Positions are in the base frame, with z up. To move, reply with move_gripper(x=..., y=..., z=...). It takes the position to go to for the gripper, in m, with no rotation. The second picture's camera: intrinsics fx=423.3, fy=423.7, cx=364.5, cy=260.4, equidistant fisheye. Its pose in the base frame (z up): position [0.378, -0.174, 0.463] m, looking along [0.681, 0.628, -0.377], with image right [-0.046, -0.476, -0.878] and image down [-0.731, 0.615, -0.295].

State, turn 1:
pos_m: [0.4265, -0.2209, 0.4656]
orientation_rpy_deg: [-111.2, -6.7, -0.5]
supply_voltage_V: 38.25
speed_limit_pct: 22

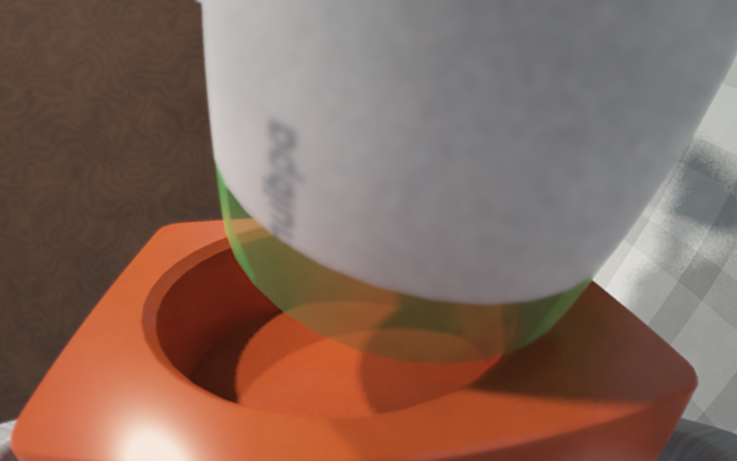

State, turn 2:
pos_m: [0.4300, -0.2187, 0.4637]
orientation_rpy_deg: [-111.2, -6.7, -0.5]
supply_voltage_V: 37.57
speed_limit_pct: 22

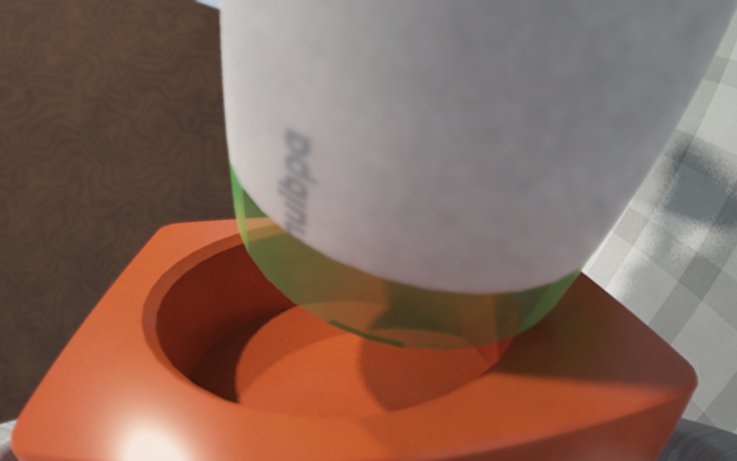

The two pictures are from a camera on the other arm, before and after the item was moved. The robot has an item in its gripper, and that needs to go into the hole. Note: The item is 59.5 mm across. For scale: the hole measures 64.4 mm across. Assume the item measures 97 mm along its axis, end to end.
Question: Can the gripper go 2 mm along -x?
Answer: move_gripper(x=0.4280, y=-0.2187, z=0.4637)

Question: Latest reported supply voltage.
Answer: 37.57 V

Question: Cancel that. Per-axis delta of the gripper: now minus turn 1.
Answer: [0.0035, 0.0022, -0.0019]

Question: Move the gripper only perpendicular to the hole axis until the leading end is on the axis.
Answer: move_gripper(x=0.4274, y=-0.2135, z=0.4761)
